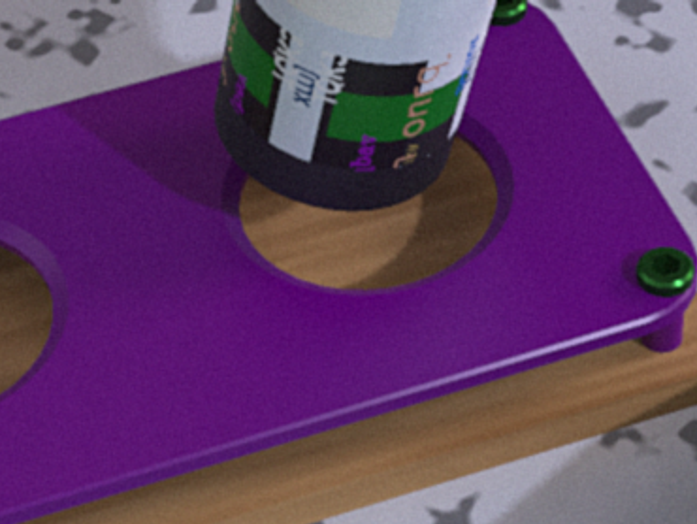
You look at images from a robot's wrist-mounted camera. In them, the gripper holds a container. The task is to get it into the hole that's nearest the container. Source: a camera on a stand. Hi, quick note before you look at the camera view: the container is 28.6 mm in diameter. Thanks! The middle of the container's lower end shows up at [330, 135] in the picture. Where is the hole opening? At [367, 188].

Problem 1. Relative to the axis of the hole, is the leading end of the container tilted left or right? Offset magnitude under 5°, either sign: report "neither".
left

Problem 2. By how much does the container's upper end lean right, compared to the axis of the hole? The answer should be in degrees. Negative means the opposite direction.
+13

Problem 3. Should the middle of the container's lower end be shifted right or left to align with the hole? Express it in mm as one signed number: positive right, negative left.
+3.9

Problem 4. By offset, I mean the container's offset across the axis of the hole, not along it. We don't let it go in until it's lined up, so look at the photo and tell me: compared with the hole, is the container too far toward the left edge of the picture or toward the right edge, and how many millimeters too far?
Toward the left edge, 3.9 mm

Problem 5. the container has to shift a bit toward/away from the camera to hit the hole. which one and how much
toward, 2.7 mm

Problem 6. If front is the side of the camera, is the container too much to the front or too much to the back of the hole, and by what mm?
Too much to the back, 2.7 mm.

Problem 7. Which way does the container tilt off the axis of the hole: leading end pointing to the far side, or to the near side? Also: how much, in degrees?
far side, 3°

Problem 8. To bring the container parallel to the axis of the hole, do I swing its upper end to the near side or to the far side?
far side
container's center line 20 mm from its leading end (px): [360, 9]
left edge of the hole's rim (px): [237, 199]
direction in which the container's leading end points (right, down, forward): [-0.17, 0.61, 0.78]
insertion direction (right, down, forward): [0.07, 0.64, 0.76]
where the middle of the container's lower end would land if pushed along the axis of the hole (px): [333, 175]
